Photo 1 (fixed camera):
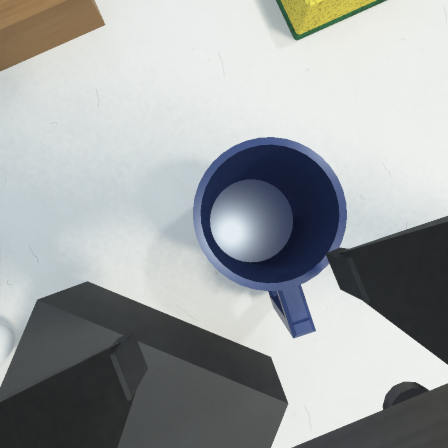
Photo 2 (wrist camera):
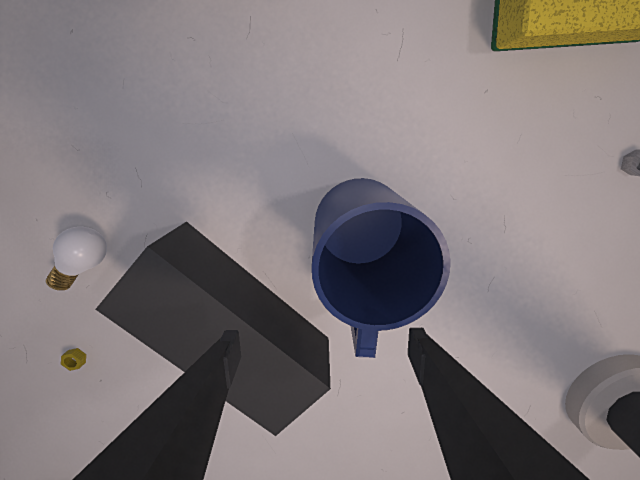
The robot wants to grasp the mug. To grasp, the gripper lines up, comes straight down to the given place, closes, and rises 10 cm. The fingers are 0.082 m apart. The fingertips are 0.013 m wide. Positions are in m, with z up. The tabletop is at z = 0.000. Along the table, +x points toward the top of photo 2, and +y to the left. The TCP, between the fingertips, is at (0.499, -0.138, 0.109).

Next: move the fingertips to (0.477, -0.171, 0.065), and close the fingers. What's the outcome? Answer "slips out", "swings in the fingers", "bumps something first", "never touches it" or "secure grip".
secure grip

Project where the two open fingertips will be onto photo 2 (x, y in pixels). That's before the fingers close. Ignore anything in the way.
(309, 331) and (438, 329)

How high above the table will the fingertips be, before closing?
0.065 m

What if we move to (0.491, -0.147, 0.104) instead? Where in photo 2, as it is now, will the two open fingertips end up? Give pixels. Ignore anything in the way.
(261, 351) and (421, 349)

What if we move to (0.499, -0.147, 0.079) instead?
(266, 312) and (409, 310)
